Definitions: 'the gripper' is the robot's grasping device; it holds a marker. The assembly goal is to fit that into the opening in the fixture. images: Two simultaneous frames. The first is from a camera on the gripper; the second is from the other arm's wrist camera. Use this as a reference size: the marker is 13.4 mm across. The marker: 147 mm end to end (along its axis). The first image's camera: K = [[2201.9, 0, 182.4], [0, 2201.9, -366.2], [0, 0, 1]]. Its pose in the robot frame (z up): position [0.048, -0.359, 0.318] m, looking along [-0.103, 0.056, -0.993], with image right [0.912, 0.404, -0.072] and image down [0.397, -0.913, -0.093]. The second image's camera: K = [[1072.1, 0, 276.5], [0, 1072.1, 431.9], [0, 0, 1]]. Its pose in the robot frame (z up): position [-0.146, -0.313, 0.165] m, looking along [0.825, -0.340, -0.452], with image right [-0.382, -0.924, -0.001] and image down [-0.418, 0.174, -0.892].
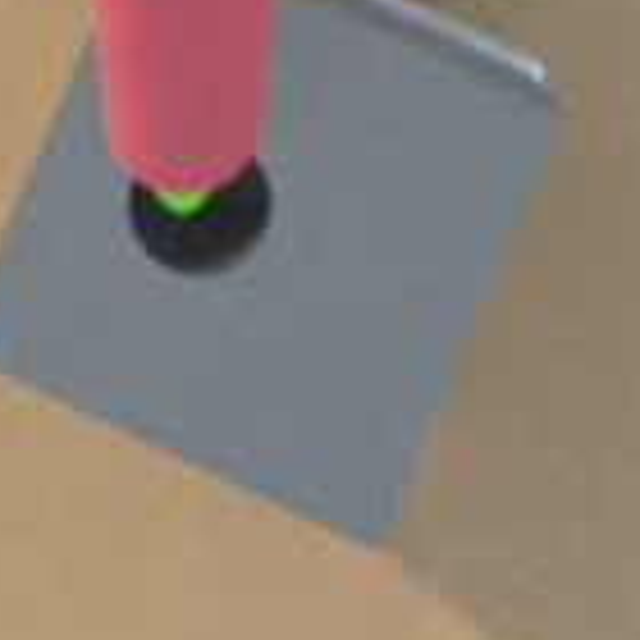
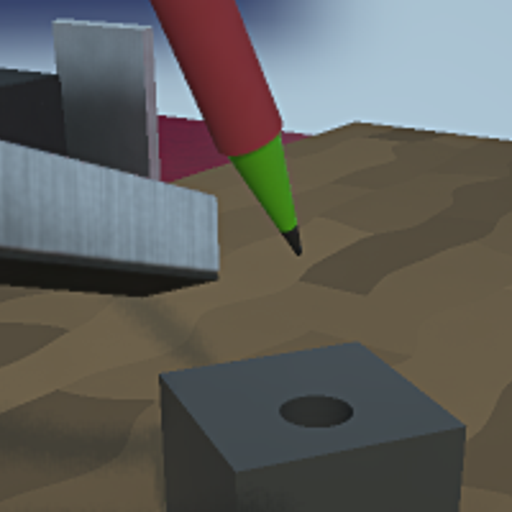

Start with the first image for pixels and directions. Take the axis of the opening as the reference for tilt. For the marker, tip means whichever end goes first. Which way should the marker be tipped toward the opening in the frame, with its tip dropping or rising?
rising
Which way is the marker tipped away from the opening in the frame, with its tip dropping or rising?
dropping
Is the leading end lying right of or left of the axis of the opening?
Right
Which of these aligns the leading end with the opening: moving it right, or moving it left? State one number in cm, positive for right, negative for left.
-0.08
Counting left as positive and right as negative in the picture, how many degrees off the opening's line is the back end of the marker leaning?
-4°
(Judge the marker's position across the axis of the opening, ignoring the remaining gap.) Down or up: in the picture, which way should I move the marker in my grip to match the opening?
down
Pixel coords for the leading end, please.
(182, 211)
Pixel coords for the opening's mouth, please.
(199, 203)
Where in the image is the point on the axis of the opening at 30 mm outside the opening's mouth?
(180, 251)
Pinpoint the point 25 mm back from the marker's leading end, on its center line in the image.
(182, 130)
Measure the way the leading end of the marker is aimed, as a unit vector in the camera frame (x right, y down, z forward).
[0.00, 0.51, 0.86]
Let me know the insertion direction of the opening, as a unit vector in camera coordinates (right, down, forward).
[0.07, 0.09, 0.99]
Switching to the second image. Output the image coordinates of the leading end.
(299, 253)
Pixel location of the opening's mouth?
(316, 411)
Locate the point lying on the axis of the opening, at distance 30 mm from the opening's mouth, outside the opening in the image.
(318, 282)
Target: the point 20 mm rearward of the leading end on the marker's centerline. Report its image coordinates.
(264, 171)
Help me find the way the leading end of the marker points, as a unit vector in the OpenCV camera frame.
[0.35, 0.68, 0.65]
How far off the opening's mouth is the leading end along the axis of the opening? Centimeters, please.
3.74 cm
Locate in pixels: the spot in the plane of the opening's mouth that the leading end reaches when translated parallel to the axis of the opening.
(298, 417)
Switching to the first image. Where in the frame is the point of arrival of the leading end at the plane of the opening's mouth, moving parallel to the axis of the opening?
(206, 157)
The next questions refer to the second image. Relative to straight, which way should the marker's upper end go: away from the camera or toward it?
Its upper end should go away from the camera.
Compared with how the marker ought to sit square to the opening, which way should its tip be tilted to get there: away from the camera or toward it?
Toward it
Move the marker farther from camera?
Yes
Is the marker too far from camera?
No
